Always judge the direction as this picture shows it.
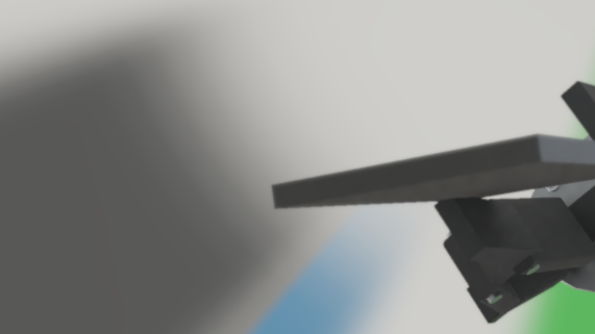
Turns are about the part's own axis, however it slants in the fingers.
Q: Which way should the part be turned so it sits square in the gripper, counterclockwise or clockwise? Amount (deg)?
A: counterclockwise, 29 deg

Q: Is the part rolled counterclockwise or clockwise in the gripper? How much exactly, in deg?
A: clockwise, 29 deg
